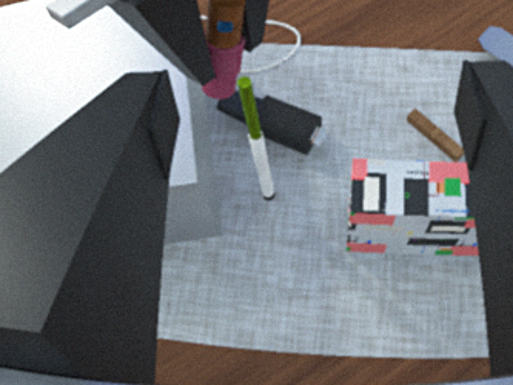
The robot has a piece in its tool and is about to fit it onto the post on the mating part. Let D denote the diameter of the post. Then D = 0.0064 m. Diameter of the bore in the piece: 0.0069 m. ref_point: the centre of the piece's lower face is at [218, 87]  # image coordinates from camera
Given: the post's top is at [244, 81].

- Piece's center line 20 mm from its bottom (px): [221, 53]
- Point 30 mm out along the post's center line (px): [235, 40]
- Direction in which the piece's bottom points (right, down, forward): [-0.14, 0.74, 0.66]
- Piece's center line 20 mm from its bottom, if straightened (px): [211, 60]
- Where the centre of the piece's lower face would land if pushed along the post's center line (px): [220, 95]
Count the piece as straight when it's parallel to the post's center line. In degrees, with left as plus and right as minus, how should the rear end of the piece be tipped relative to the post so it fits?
+14°
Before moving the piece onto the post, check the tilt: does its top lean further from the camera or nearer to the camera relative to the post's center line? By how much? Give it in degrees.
10 degrees further
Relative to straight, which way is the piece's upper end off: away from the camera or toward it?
Its upper end is off away from the camera.
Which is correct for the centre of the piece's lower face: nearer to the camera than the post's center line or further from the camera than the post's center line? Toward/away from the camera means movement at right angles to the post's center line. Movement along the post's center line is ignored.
Nearer
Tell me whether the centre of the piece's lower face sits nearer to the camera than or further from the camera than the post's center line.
Nearer
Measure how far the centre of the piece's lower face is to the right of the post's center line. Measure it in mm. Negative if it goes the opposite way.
-12
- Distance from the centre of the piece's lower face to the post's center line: 13 mm
